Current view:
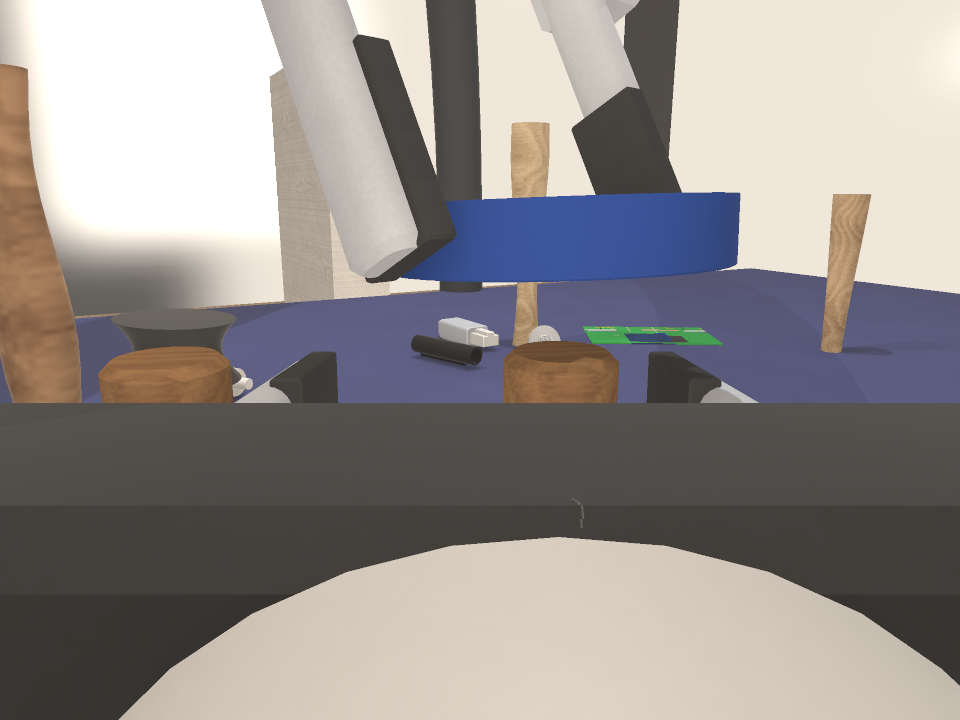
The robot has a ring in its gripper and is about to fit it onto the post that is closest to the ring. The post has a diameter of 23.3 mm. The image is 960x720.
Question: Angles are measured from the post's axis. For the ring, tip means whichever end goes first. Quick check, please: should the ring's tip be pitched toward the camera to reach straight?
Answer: No
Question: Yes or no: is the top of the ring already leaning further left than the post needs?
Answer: yes
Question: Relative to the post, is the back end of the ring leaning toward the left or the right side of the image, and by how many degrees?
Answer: Toward the left side, 2.4 degrees
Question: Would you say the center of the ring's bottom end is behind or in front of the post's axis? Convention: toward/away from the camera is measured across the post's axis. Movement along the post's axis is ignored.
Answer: in front
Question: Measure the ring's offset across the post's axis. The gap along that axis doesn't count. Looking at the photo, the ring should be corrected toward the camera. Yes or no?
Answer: No
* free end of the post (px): (561, 351)
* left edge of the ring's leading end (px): (390, 269)
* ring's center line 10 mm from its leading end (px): (555, 210)
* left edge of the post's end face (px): (514, 349)
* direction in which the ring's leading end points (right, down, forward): [0.03, 0.98, 0.21]
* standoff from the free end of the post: 17.9 mm
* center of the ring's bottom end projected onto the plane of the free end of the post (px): (552, 358)
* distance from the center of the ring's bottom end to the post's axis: 6.3 mm
